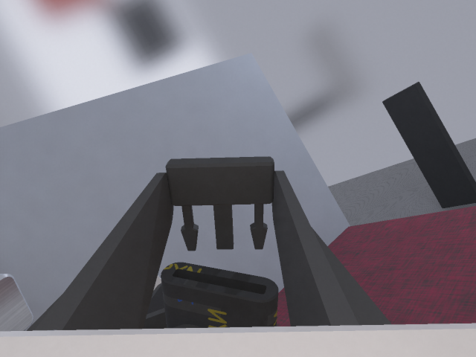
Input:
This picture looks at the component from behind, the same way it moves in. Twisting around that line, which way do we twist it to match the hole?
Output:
Clockwise.
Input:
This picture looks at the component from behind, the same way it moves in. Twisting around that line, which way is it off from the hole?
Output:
Counterclockwise.
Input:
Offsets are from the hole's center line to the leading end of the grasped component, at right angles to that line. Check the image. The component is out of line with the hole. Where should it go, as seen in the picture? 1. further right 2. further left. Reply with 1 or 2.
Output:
2
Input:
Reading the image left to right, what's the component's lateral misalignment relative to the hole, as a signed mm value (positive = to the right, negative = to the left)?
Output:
+3.2 mm
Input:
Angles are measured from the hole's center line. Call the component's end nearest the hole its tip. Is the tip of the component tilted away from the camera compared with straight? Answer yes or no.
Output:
yes
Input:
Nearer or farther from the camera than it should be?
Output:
farther
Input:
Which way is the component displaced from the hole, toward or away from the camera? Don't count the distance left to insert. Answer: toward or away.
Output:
away
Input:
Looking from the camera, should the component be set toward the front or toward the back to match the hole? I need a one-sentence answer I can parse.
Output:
It should be set toward the front.
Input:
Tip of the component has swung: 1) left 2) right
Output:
2
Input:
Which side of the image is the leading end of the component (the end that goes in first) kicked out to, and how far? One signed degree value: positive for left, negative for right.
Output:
-2°
